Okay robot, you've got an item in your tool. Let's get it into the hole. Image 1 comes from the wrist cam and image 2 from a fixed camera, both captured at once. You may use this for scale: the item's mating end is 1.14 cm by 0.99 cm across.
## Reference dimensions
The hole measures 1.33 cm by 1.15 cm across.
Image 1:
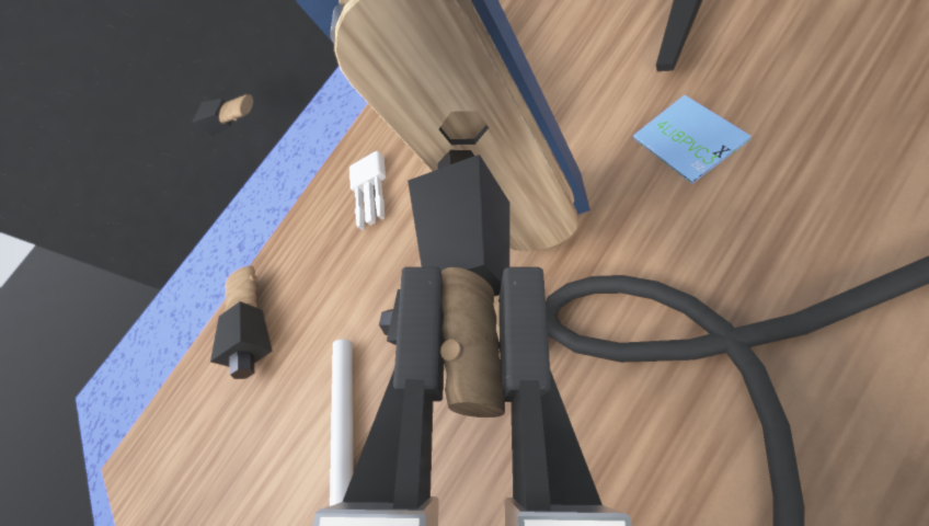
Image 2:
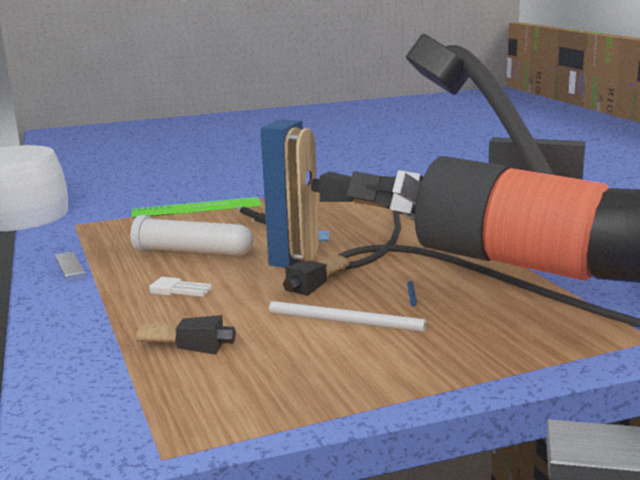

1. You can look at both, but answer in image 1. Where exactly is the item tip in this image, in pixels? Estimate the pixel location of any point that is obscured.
(459, 162)

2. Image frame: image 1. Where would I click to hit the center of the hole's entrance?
(463, 128)

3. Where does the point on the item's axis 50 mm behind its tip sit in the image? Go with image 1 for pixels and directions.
(472, 342)

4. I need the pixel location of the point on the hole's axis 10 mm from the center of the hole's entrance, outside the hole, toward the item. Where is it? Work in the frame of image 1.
(466, 157)

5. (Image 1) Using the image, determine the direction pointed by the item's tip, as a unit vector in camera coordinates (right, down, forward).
[-0.06, -0.88, 0.48]

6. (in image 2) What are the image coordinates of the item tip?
(313, 185)

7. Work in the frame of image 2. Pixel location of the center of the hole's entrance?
(308, 177)

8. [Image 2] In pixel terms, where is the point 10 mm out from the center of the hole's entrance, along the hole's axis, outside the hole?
(320, 178)

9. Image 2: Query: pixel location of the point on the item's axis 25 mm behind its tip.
(341, 188)

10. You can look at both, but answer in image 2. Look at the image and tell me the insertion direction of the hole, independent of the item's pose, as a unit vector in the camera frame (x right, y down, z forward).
[-0.91, -0.11, 0.41]

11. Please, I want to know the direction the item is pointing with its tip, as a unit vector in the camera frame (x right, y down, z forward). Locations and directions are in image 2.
[-0.90, -0.13, 0.41]

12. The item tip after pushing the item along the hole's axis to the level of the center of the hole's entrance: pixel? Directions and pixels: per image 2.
(306, 184)

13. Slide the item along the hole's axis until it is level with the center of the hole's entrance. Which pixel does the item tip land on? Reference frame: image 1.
(457, 146)

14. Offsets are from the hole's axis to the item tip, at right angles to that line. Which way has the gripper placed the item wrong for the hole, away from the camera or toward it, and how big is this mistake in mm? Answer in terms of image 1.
Away from the camera, 6.0 mm.

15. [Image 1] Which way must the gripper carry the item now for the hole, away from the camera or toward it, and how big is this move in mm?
Toward the camera, 6.0 mm.

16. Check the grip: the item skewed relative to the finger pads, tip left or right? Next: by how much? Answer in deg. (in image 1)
Left, 4 deg

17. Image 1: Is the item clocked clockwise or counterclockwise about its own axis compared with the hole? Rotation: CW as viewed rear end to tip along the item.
Clockwise

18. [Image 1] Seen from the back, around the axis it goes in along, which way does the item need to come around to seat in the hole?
Counterclockwise

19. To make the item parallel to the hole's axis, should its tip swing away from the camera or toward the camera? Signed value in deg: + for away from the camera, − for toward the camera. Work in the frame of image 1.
1

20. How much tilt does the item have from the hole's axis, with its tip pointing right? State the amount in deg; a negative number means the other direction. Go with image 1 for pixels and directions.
0

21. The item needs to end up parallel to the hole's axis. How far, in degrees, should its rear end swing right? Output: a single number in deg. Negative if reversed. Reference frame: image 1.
0
